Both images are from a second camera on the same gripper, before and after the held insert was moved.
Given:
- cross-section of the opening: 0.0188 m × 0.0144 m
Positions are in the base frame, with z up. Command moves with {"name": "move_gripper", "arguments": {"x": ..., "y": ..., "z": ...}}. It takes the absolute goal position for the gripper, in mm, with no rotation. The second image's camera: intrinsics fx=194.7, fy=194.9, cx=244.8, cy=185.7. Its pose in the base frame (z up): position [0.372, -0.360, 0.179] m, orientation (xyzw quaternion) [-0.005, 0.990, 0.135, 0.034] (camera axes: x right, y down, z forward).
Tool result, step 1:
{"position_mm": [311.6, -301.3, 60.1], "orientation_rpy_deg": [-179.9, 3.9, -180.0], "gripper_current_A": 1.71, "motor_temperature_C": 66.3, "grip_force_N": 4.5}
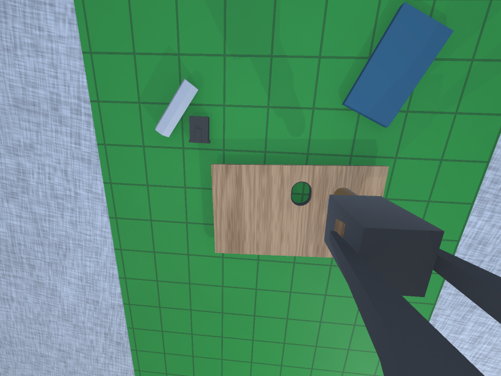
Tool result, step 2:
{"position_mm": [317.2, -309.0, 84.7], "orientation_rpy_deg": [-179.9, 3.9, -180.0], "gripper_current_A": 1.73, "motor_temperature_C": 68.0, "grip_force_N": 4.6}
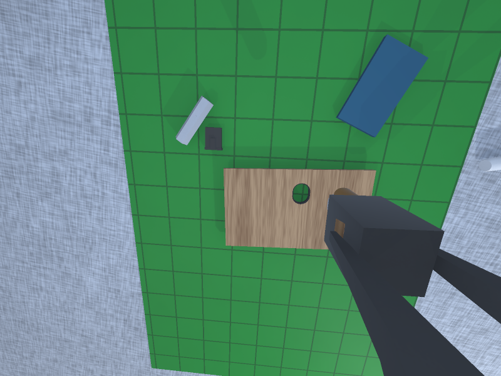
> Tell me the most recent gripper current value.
1.73 A
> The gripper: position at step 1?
[311.6, -301.3, 60.1]
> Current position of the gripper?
[317.2, -309.0, 84.7]
